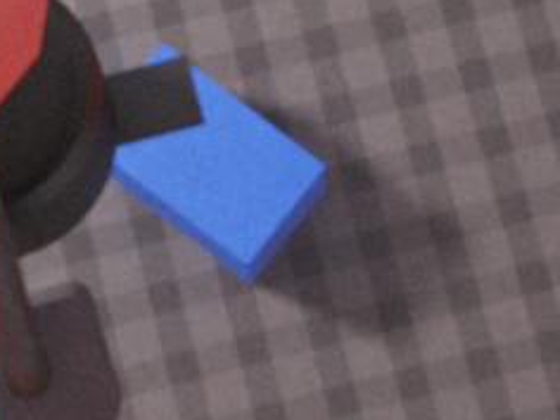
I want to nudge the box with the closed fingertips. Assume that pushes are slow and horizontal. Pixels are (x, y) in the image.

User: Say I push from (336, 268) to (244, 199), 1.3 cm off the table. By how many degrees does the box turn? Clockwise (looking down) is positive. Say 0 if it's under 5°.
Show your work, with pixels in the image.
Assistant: In the image, it goes mostly left.
The center of mass is at (206, 165). Projected to the push's height, it's at (208, 170).
The push's line passes through the center of mass.
Pushing left, through the center of mass, slides it with almost no turn.
Answer: 0
